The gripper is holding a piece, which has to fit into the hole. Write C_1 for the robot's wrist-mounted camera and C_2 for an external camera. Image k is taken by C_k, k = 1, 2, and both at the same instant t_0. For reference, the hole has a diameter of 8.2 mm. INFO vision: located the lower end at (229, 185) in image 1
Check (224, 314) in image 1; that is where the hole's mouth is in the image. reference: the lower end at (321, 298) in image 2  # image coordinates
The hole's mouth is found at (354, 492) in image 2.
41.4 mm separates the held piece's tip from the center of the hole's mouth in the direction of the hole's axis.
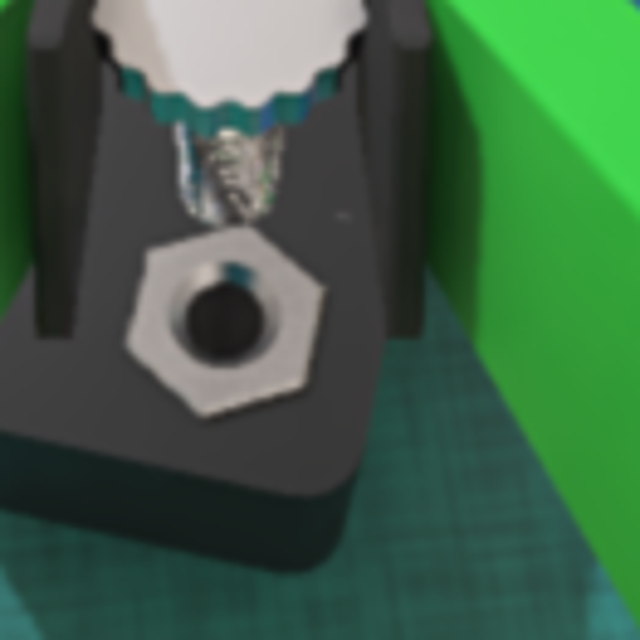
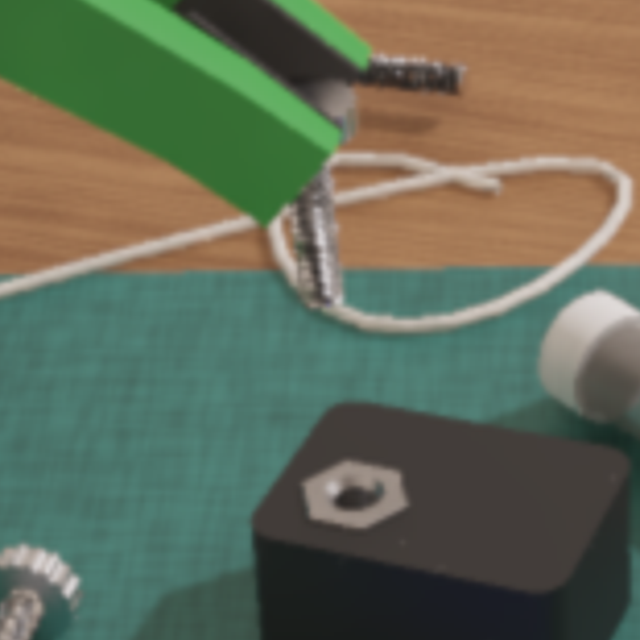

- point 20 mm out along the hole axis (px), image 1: (228, 239)
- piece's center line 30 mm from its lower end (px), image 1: (229, 32)
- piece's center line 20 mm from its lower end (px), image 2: (310, 198)
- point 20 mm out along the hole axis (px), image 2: (348, 401)
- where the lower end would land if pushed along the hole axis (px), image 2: (333, 490)
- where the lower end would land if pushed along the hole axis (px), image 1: (222, 352)

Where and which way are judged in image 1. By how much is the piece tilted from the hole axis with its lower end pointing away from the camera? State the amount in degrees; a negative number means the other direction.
2

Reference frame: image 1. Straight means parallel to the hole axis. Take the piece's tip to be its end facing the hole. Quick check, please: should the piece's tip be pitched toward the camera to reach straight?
Yes

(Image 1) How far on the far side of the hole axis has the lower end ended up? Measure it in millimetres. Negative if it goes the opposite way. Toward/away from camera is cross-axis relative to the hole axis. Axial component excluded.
-3.9

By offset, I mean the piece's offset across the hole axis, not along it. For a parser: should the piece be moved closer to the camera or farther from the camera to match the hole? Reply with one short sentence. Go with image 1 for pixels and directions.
It should be moved farther from the camera.
